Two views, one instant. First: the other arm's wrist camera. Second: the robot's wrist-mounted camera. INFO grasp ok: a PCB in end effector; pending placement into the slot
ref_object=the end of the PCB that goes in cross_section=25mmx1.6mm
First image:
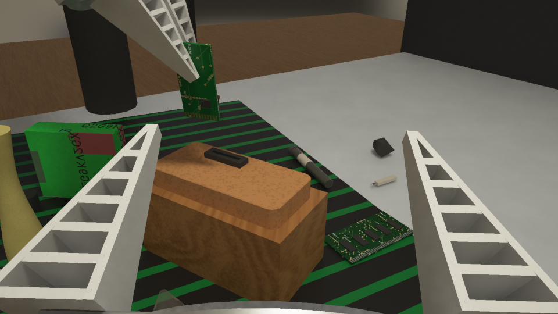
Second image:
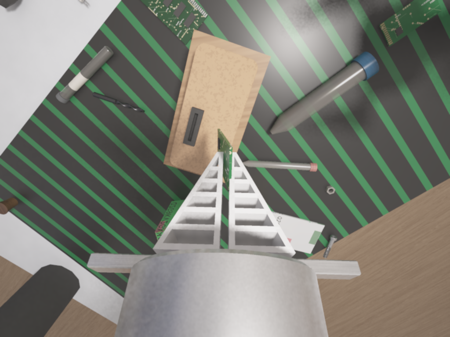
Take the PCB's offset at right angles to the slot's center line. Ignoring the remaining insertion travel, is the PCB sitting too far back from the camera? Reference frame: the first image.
No.
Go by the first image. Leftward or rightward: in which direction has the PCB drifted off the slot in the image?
Leftward
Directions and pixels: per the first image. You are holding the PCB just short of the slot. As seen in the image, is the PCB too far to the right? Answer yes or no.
No
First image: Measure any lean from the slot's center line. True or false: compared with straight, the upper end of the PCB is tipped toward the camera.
True
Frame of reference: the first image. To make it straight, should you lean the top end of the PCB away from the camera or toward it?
away
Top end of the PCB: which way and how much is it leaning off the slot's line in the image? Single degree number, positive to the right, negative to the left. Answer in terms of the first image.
-3°
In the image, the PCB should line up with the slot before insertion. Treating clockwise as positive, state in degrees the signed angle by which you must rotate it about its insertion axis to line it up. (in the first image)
+16°
